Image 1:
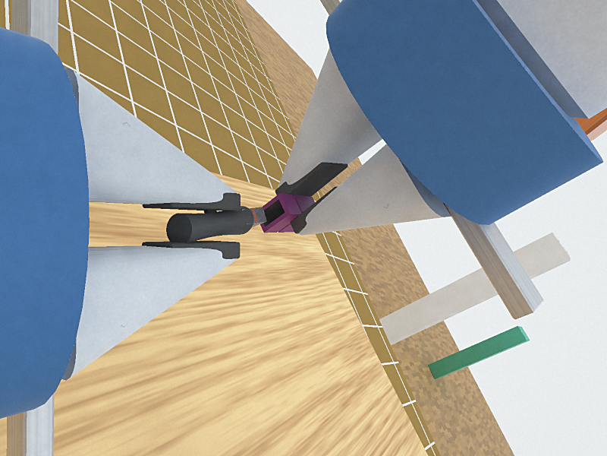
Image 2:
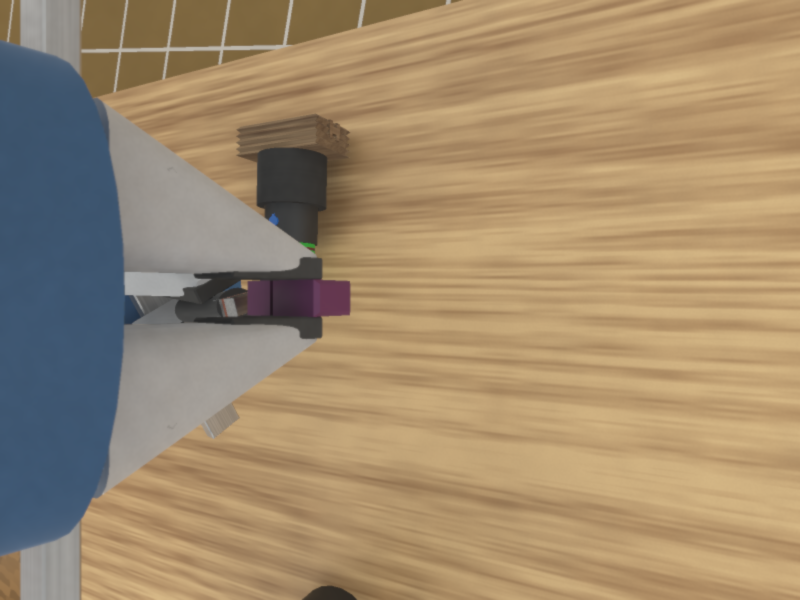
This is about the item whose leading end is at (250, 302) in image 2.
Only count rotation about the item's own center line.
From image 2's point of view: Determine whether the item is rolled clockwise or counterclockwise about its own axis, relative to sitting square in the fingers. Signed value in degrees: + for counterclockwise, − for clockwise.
-16.7
